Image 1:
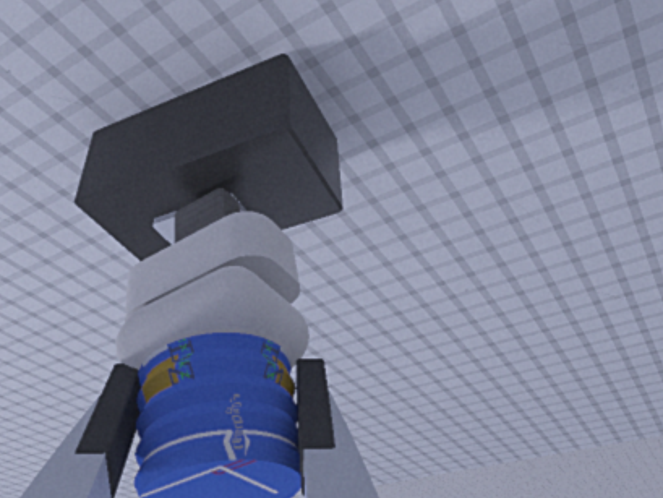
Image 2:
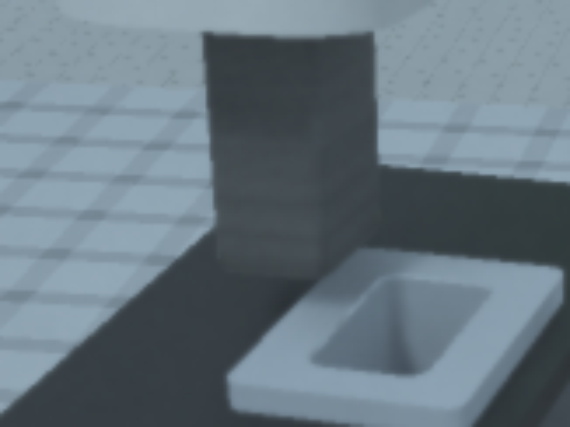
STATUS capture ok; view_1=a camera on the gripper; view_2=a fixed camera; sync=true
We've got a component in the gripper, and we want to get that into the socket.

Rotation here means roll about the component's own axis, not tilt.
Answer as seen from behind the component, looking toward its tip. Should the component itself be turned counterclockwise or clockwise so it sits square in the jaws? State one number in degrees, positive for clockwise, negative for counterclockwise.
31
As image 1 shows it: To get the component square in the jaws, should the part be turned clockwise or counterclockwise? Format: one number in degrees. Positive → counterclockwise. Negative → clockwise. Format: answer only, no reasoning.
-31
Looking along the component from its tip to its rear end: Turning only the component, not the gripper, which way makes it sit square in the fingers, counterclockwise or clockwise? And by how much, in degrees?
31° counterclockwise
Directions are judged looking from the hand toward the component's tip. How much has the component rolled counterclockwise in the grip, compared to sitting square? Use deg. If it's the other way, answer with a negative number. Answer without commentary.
31
